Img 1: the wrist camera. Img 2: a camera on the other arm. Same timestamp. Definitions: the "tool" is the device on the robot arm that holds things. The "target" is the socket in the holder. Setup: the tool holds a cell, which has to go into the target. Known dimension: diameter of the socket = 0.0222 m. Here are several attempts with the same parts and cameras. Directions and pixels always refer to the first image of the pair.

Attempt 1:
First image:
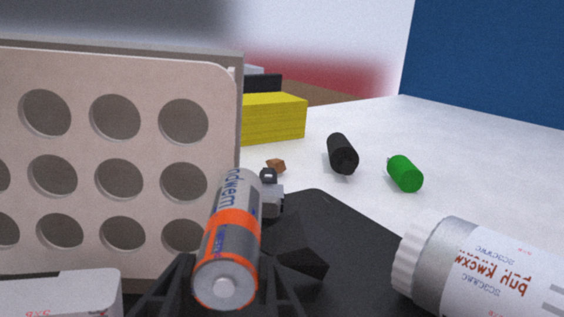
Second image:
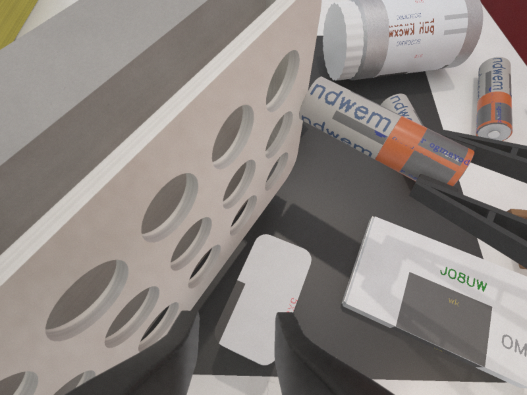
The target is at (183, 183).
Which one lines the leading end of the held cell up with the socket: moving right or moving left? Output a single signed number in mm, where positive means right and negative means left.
-26.0
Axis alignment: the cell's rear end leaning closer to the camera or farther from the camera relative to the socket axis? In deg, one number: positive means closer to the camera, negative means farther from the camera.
-1
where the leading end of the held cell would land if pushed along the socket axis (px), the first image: (240, 187)
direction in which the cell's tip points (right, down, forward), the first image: [-0.03, -0.37, 0.93]
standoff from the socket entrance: 0.5 mm

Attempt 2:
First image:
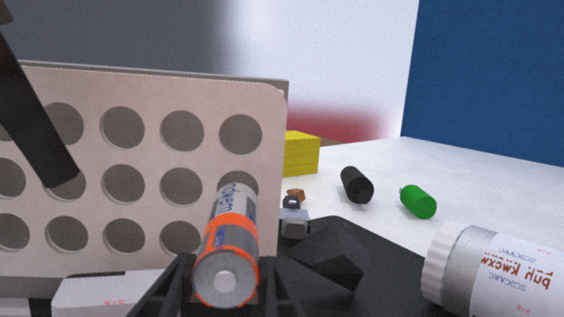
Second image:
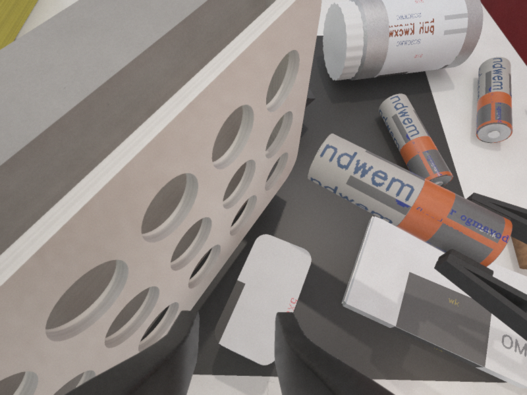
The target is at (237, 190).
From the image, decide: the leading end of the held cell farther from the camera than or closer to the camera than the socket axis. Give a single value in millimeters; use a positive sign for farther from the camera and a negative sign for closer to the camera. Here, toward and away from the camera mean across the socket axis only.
0.0
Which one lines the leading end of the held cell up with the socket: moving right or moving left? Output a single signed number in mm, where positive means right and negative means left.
0.0
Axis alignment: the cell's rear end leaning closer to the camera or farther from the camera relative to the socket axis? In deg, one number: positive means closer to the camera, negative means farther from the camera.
0
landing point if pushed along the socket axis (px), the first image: (237, 190)
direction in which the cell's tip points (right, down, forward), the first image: [-0.06, -0.23, 0.97]
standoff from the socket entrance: 19.7 mm

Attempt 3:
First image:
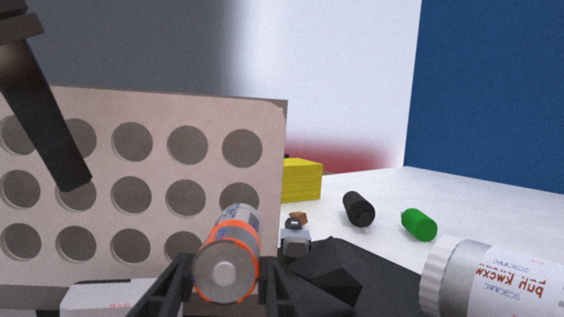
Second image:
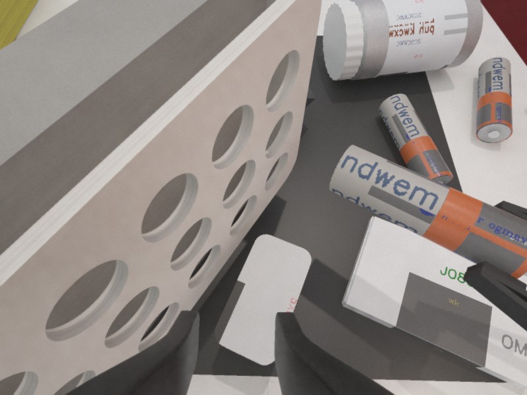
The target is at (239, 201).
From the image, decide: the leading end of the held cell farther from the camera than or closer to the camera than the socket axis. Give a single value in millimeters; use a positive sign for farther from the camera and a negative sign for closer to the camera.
3.2
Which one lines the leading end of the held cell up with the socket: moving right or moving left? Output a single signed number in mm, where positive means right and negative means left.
-2.7
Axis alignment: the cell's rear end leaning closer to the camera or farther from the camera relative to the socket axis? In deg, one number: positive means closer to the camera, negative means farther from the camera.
5
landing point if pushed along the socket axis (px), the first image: (243, 208)
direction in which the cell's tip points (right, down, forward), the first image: [-0.03, -0.05, 1.00]
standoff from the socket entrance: 29.2 mm
